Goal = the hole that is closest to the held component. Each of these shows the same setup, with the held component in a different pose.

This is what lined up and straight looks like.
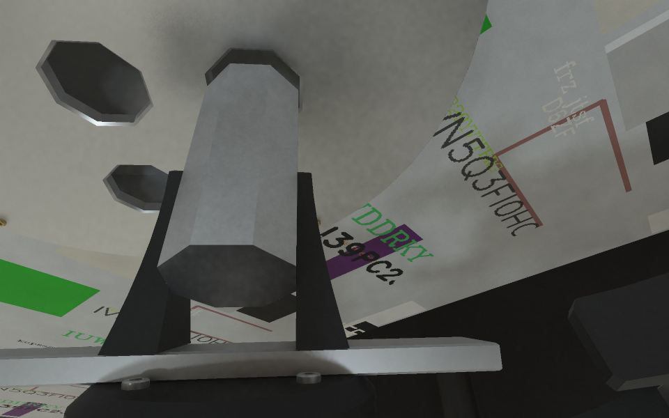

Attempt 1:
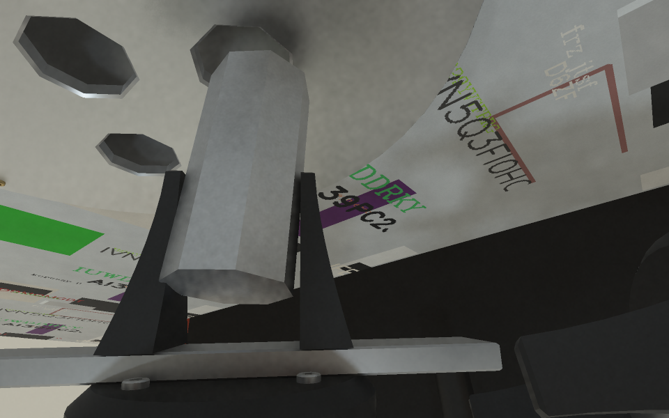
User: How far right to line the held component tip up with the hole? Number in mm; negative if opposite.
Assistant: -6
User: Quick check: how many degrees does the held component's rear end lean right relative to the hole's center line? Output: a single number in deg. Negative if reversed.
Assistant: -4

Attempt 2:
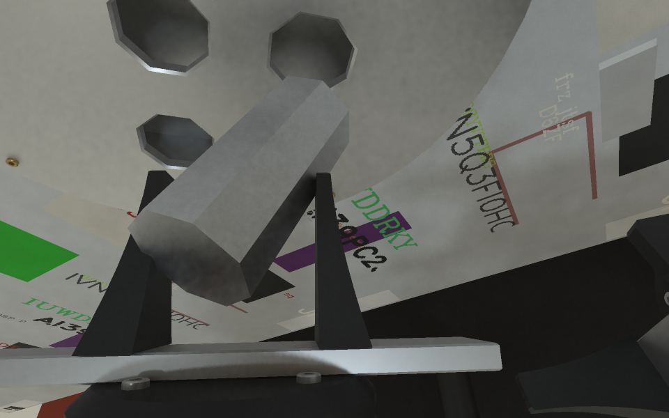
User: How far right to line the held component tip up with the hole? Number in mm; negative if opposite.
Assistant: +1
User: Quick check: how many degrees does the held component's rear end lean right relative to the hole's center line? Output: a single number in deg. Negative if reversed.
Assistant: -24

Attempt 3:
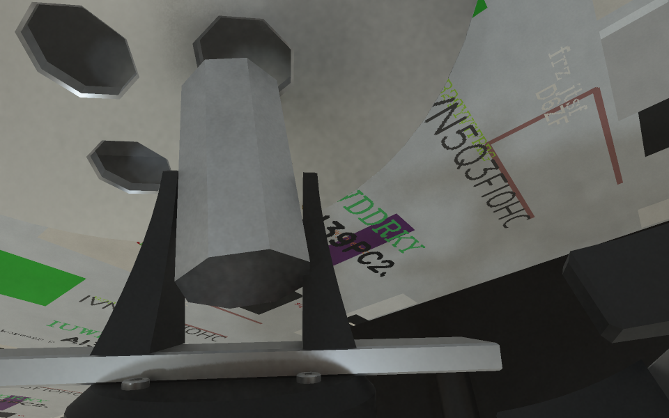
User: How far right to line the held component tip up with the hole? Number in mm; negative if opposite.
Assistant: +2
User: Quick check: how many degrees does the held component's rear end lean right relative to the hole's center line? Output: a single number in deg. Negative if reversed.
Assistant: +9

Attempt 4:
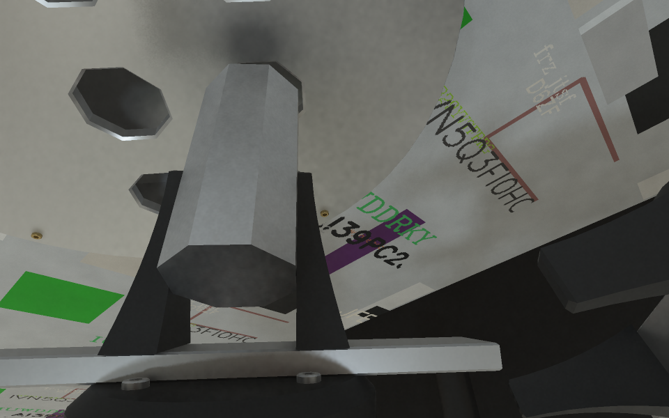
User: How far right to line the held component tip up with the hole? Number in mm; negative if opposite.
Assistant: +3
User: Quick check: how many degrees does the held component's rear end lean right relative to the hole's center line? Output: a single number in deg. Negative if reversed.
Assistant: -3

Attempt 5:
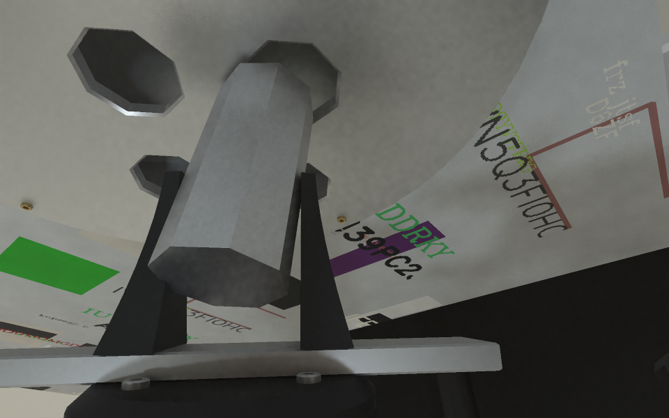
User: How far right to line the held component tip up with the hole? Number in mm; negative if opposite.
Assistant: +7
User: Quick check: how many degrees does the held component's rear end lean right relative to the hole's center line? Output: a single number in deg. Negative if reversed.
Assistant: -4

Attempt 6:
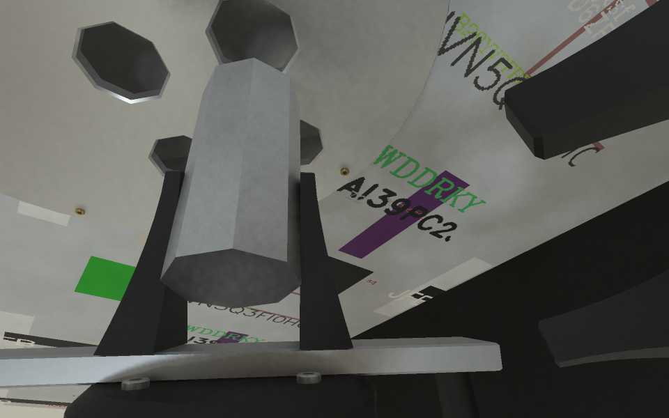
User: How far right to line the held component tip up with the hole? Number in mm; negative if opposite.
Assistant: -2
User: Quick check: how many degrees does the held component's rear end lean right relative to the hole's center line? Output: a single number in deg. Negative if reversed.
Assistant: +1

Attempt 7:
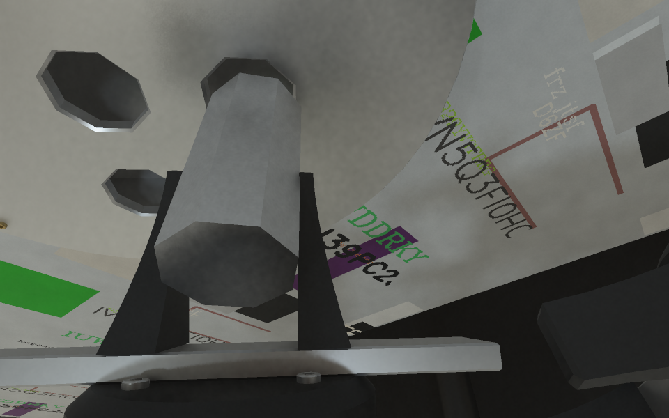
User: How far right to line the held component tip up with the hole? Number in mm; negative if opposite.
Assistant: -3
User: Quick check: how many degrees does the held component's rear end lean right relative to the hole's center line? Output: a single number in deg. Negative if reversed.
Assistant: -2
